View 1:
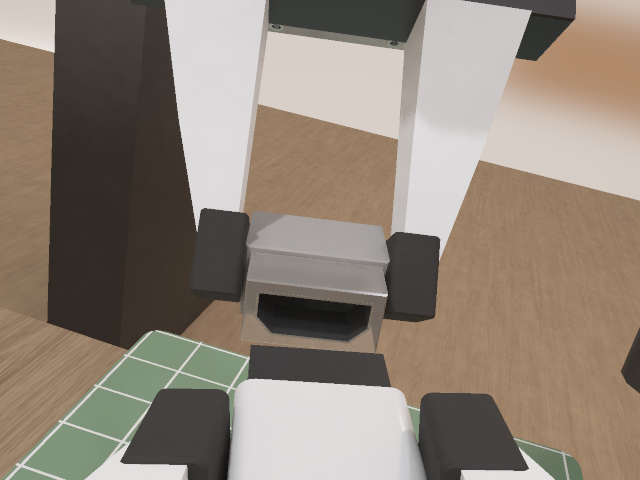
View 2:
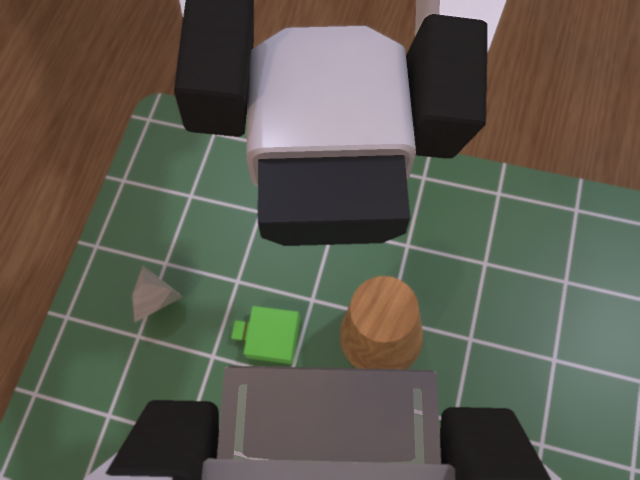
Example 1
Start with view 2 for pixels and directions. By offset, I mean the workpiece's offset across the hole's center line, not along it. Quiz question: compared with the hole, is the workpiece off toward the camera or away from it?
Toward it
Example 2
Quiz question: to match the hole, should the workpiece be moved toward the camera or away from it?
Away from it
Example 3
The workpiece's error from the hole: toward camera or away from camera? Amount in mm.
Toward camera, 3 mm.
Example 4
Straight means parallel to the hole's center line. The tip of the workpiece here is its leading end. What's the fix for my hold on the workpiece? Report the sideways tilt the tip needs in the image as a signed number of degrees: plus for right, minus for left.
-3°
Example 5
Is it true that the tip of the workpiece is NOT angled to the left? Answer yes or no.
yes
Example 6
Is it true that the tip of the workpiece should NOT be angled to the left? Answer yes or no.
no
